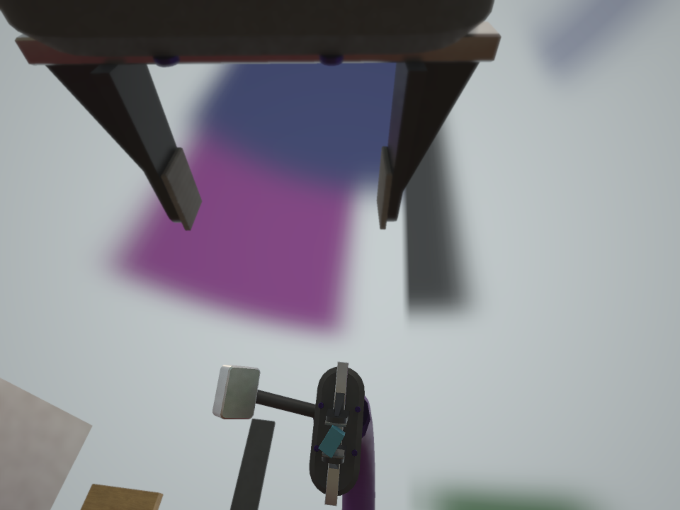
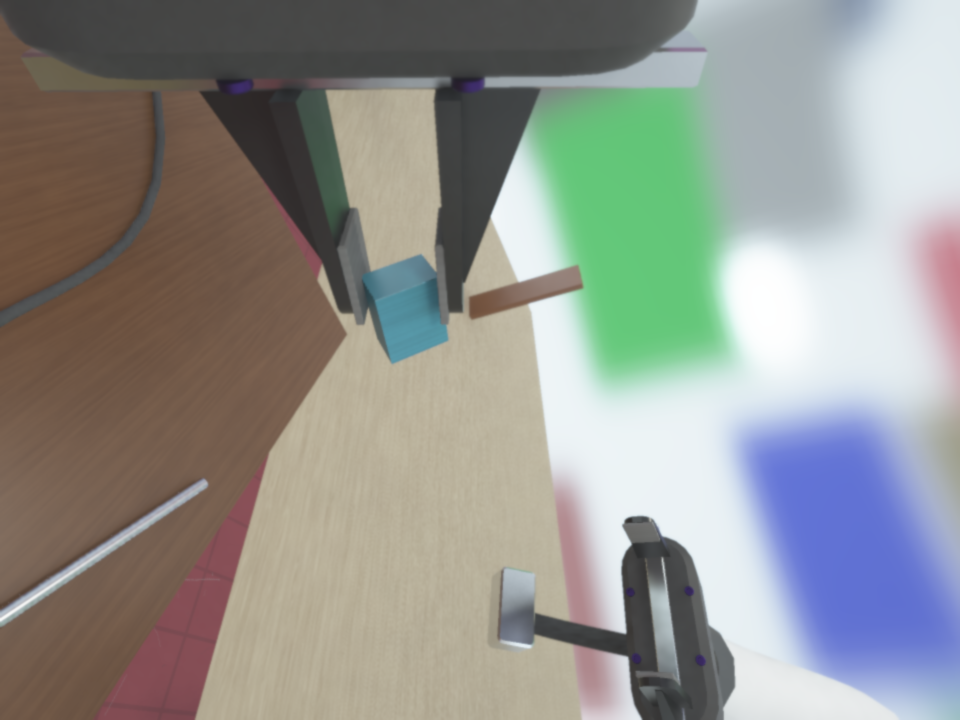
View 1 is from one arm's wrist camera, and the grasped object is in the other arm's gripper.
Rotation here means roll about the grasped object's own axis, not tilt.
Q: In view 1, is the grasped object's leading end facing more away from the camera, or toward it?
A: Toward
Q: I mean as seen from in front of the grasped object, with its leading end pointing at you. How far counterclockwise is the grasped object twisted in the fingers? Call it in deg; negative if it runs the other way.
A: -28
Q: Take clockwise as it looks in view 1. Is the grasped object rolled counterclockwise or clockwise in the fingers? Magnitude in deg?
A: Clockwise, 28°
